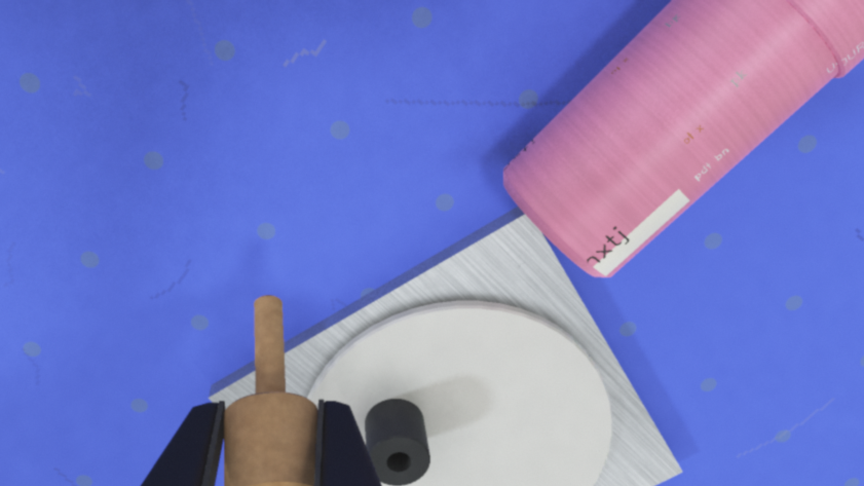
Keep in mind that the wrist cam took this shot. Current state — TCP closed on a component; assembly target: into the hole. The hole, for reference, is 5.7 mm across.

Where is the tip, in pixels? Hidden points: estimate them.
(268, 301)
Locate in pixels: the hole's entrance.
(399, 462)
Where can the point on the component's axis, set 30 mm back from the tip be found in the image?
(272, 452)
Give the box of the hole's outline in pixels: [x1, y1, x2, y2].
[386, 452, 411, 471]
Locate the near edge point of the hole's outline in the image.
(399, 452)
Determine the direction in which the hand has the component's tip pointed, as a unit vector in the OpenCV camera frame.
[-0.09, -0.84, 0.54]
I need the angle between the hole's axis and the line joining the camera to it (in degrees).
39°
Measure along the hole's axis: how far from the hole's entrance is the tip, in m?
0.013 m
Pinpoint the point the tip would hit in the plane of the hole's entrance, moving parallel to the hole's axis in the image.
(272, 271)
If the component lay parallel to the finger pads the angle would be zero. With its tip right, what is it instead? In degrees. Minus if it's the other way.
-4
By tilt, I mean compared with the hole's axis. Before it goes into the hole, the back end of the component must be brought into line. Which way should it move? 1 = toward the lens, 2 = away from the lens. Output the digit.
1
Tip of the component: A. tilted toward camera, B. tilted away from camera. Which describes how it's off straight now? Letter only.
A
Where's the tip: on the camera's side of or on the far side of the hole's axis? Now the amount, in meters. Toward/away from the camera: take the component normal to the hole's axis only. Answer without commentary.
Camera's side, 0.049 m
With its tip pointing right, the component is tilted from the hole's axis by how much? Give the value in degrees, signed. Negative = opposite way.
-3
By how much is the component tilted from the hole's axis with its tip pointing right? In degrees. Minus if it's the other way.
-3
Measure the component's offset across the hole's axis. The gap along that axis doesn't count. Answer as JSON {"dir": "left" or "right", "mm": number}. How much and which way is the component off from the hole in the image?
{"dir": "left", "mm": 26}
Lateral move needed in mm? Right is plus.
26 mm
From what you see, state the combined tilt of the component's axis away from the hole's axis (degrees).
31°
